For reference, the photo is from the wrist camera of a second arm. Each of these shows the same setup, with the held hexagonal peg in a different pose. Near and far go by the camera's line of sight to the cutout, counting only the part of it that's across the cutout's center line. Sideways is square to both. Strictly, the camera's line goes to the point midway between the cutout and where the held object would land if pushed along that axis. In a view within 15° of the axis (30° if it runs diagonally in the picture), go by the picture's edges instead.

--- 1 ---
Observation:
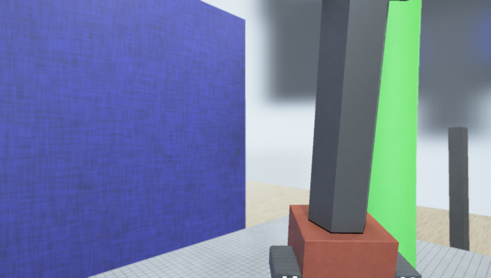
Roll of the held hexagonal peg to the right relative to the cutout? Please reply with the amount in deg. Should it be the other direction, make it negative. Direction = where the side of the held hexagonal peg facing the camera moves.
0
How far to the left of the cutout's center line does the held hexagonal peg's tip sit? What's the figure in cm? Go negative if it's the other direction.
0.00
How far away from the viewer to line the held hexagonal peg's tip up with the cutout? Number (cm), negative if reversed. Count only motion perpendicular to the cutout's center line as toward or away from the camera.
0.00

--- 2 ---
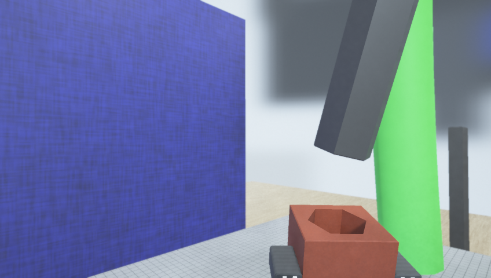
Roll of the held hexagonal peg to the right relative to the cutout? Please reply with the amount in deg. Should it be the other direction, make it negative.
-5
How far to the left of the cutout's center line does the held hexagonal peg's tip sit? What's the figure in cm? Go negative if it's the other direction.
0.06
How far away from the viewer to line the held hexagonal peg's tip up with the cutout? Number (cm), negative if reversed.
-0.85

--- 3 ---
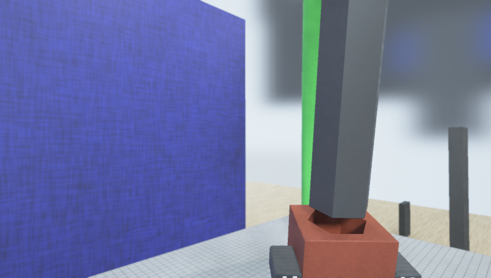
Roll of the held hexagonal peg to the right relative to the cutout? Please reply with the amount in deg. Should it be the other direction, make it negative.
0
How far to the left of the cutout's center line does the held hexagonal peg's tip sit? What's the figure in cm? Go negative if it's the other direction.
0.00
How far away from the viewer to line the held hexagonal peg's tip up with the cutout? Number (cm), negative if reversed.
0.00

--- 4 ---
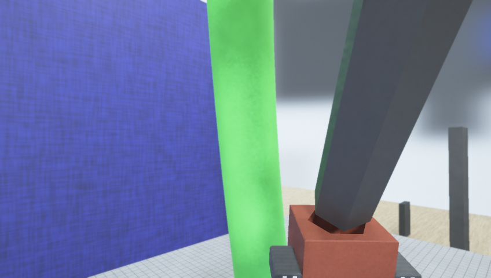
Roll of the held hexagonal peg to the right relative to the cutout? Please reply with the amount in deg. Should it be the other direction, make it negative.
18
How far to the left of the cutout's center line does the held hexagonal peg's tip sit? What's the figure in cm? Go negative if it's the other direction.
-0.10
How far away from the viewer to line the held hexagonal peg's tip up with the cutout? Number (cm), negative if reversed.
-0.18

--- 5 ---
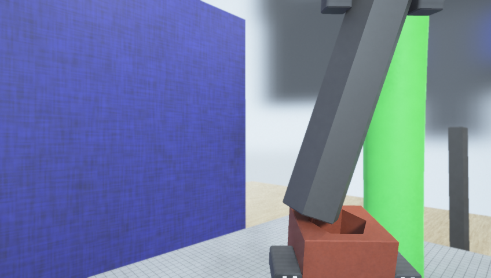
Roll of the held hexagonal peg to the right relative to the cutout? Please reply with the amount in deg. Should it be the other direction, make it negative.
-1
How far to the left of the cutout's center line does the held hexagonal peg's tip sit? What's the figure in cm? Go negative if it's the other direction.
1.19

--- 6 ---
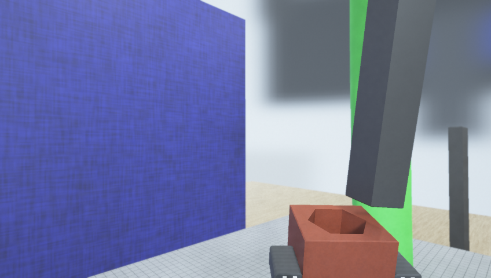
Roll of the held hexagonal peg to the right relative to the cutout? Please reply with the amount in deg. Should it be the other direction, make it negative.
-2
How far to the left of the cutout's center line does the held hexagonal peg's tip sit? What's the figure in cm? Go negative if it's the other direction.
-1.44
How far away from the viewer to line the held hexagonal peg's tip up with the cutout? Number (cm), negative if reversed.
-0.84

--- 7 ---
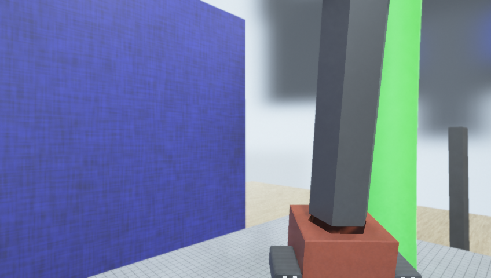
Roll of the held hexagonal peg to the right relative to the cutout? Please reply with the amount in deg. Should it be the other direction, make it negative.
0
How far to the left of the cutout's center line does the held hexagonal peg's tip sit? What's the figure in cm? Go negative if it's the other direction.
-0.01
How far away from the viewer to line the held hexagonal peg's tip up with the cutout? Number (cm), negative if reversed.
0.00

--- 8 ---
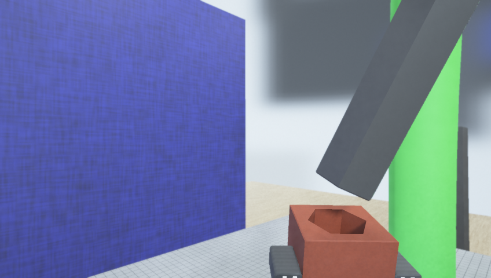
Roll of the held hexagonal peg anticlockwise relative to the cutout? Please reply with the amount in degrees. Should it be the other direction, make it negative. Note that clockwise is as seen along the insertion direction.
-3
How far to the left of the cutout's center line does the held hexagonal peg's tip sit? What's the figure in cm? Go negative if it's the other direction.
-0.14
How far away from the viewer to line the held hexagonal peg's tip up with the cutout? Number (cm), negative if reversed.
0.54
